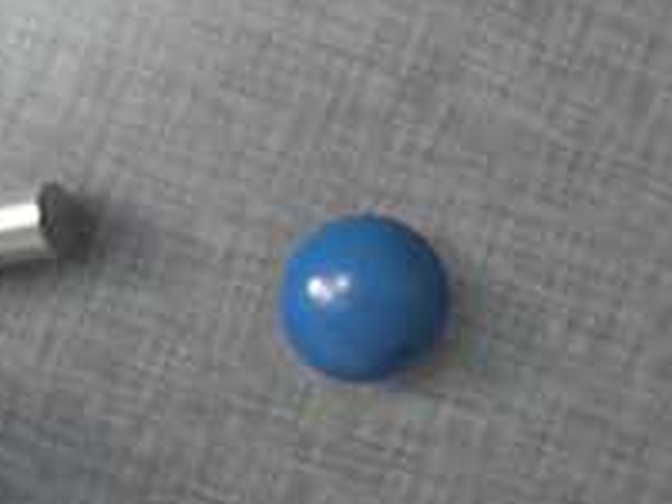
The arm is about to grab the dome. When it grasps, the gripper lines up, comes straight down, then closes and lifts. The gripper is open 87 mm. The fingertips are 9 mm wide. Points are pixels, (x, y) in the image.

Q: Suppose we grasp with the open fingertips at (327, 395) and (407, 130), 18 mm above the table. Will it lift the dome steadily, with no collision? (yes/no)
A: no
